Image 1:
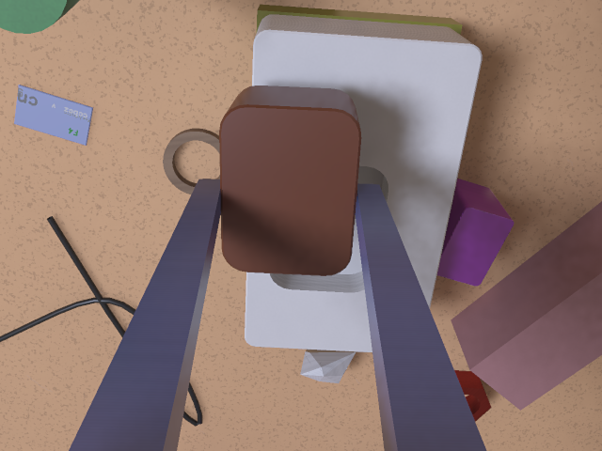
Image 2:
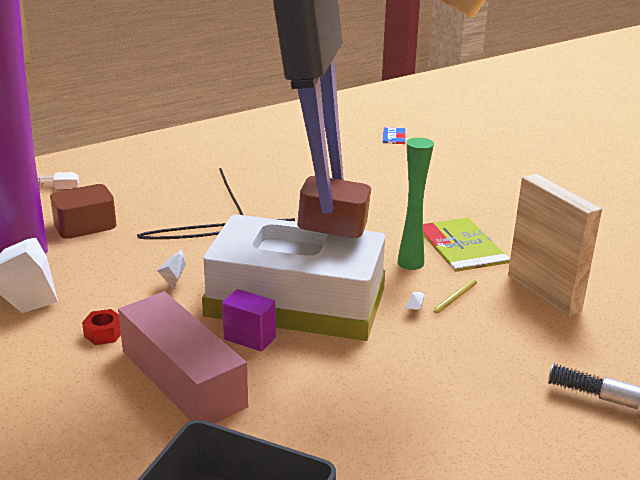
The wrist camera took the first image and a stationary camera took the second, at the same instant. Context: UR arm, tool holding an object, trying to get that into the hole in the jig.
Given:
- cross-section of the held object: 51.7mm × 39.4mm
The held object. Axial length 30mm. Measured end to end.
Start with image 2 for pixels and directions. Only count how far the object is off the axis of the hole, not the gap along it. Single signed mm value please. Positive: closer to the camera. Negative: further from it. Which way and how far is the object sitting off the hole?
-7.2

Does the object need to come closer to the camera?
Yes.

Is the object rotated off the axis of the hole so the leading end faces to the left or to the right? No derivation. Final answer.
left

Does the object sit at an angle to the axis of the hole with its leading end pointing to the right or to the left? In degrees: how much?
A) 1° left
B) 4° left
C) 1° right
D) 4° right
B

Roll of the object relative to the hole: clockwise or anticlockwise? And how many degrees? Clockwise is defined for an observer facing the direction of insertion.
2° anticlockwise

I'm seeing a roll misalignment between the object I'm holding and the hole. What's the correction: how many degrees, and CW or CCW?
2° CW
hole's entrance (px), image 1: (326, 231)
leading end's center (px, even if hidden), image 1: (293, 164)
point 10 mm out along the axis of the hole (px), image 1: (327, 244)
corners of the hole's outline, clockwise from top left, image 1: (274, 160), (392, 168), (372, 294), (268, 288)
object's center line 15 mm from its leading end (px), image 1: (290, 179)
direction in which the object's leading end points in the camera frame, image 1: [0.03, -0.40, 0.91]
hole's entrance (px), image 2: (290, 239)
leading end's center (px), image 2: (332, 223)
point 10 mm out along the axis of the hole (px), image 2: (290, 228)
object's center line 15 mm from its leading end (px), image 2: (334, 206)
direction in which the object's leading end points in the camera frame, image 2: [-0.09, 0.88, 0.46]
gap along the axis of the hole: 10.9 mm
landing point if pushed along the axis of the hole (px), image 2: (332, 235)
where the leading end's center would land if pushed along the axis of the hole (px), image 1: (293, 153)
